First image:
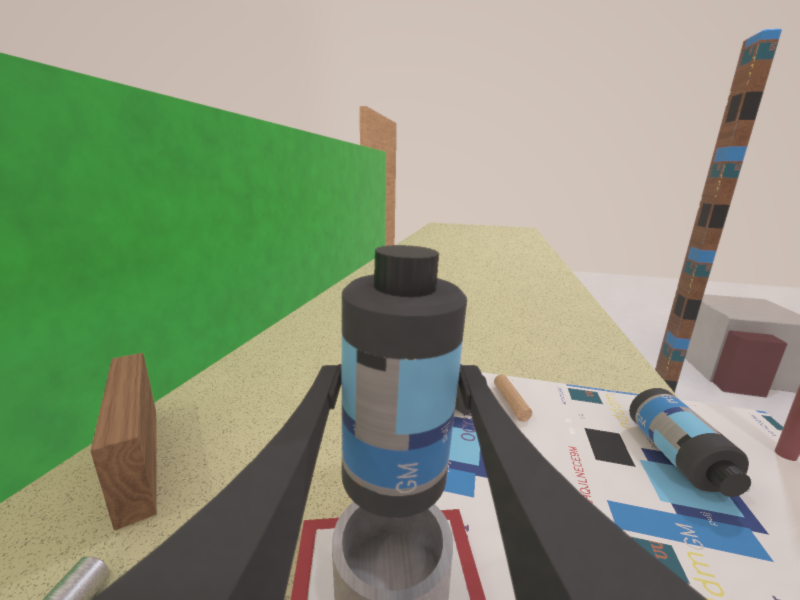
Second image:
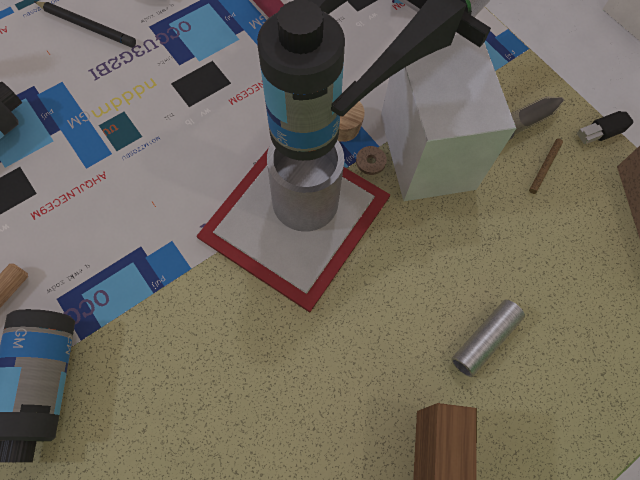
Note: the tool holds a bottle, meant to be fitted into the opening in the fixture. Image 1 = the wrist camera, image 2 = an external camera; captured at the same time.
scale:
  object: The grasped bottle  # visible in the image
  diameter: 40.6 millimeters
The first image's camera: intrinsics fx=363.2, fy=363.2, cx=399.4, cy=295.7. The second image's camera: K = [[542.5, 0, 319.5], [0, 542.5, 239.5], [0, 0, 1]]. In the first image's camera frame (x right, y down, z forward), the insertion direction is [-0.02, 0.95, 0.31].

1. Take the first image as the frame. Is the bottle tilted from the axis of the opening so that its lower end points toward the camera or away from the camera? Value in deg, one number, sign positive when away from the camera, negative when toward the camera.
0
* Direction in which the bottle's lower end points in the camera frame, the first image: [-0.05, 0.95, 0.31]
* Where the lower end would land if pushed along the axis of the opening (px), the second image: [304, 159]
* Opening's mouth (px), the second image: [305, 158]
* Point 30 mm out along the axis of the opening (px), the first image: [393, 479]
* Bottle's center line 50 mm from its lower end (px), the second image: [302, 76]
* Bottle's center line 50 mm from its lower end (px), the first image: [400, 361]
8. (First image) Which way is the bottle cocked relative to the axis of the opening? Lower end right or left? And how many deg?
Left, 2°
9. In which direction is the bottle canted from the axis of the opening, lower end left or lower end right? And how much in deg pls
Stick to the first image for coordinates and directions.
Left, 2°
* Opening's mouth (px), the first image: [392, 536]
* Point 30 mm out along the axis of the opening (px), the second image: [305, 132]
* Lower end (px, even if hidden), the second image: [304, 132]
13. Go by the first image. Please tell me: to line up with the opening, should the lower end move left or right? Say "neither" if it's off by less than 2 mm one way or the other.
neither
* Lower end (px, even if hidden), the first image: [393, 475]
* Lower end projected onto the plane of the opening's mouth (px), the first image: [392, 534]
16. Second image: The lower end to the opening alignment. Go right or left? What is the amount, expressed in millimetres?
Right, 0.7 mm
